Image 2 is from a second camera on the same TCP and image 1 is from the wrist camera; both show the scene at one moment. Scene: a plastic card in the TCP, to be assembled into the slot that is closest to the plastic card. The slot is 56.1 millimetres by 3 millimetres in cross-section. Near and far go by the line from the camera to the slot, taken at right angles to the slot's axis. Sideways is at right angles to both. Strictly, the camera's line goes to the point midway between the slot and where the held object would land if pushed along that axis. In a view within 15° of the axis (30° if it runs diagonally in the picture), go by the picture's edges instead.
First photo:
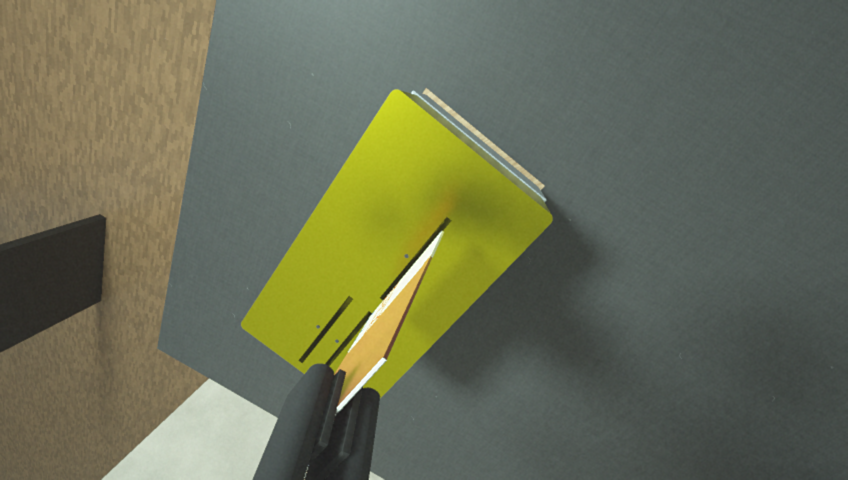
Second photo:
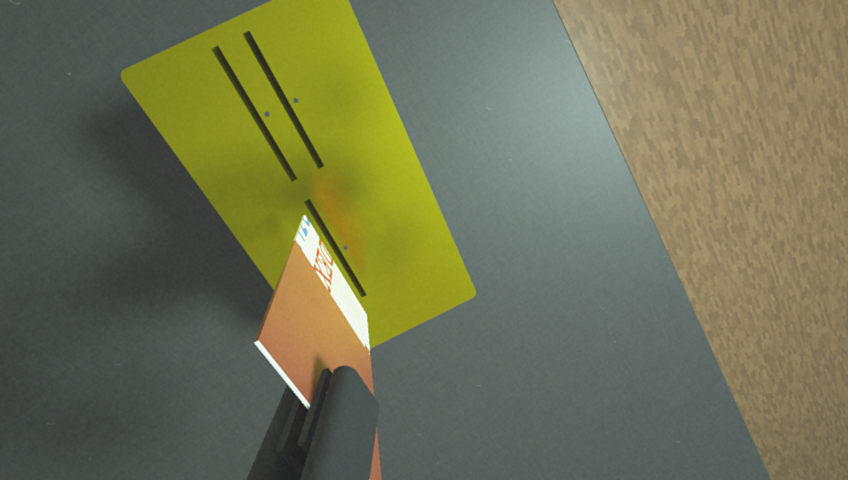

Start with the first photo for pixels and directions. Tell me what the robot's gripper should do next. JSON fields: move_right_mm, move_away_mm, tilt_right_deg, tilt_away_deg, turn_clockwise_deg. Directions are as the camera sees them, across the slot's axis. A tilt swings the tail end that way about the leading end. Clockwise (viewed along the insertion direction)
{"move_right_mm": -0.1, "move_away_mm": 0.5, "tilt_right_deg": 0, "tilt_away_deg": 0, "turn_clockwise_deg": 0}
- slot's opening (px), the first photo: (413, 261)
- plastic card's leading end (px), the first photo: (405, 276)
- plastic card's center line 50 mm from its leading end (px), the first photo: (368, 340)
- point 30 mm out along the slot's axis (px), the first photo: (398, 288)
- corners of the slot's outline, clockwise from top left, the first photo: (446, 216), (451, 220), (383, 301), (379, 297)
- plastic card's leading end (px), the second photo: (337, 268)
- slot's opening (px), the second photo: (337, 251)
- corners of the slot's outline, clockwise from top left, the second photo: (303, 201), (309, 198), (366, 295), (361, 297)
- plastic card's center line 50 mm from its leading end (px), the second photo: (332, 335)
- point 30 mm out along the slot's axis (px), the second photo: (335, 279)
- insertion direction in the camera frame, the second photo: [-0.20, -0.35, 0.91]
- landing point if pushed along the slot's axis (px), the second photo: (337, 252)
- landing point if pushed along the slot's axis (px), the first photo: (414, 260)
